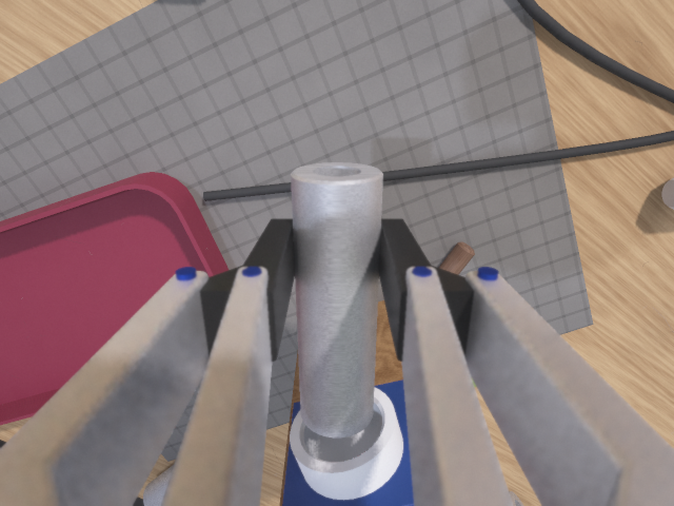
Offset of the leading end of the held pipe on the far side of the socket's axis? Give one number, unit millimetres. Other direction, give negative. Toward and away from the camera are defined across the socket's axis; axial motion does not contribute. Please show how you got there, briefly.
Tip at (336, 409), socket at (341, 423)
Gap along the axis ≈ 5.1 mm
Pushed straight in, it lands at (340, 418)
Its miss has a component of 4.7 px farther from the camera
Scale that way ≈ 1.9 px/mm
Offset = 4.7 / 1.9 = 2.5 mm
Answer: 2.5

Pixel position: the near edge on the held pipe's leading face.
(346, 436)

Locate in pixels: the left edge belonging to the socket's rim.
(303, 439)

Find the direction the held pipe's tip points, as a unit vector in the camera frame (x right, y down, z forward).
[0.00, 0.92, 0.39]

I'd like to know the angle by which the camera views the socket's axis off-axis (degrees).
44°
